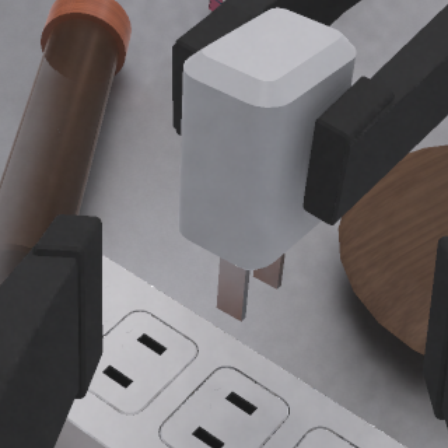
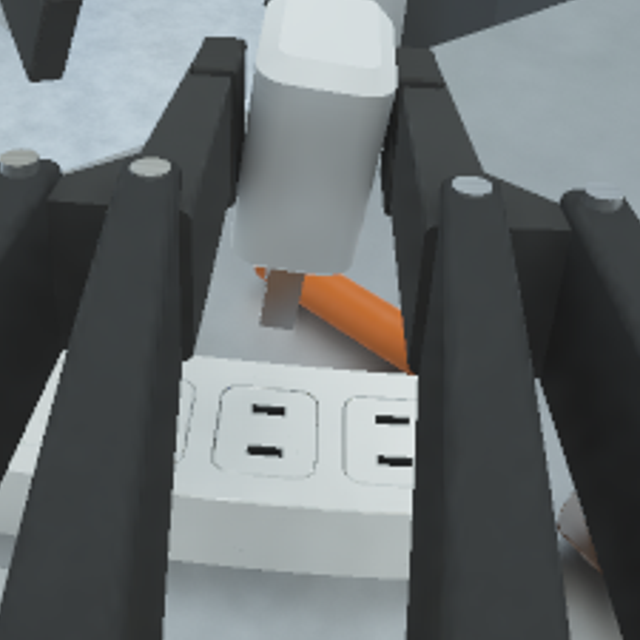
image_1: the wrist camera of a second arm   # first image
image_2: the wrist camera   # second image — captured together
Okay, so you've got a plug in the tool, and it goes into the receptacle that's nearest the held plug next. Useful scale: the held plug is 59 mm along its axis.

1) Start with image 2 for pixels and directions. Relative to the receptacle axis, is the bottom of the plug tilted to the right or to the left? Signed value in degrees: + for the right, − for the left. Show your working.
Bottom at (278, 303)
50 mm back along its center line: (322, 76)
If it were straight, that would be at (302, 59)
The difference has a component of 21.0 px to the right
At about 6.25 px/mm, that's 21.0 / 6.25 = 3.4 mm
Its tail end leans asin(3.4 / 50) = 4° that way, so its bottom points to the left
Answer: -4
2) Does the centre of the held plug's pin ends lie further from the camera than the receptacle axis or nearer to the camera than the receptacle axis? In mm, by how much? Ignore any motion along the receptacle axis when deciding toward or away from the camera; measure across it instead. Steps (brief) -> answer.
Image 2: bottom at (278, 303), receptacle at (266, 430)
Image 1: bottom at (249, 298), receptacle at (225, 420)
Let g be the gap along the axis, d the offset away from image 2's camera, and s the offset to the right in image 2
s ≈ -0.1 mm
In image 2 it looks 24.2 mm out along the axis: 0.7 g + 0.72 d = 24.2
In image 1 it looks 25.6 mm out along the axis: 0.55 g - 0.7 d + 0.46 s = 25.6
Solving: g = 40.0 mm, d = -5.2 mm
Answer: 5.2 mm nearer
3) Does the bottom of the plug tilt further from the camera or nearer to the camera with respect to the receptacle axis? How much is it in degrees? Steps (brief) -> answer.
If it were straight, the plug would be seen about 52° from end-on
It's seen about 46° from end-on
Its tail end leans 52 - 46 = 6° nearer to the camera, so its bottom points further from the camera
Answer: 6 deg further
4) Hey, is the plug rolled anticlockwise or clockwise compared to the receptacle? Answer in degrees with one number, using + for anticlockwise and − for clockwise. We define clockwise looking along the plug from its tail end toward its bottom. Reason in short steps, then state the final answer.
Across its bottom, its midline runs from (262, 300) to (295, 305)
Matched to the receptacle, that would run from (262, 300) to (295, 305)
So it's rolled about 0°
Answer: 0
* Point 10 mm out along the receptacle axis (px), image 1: (227, 396)
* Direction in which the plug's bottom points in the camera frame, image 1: [-0.08, 0.75, 0.66]
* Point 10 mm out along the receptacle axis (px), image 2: (269, 398)
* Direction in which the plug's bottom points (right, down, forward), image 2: [-0.16, 0.85, 0.51]
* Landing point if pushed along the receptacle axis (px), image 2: (264, 447)
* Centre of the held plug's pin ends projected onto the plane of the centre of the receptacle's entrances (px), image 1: (238, 406)
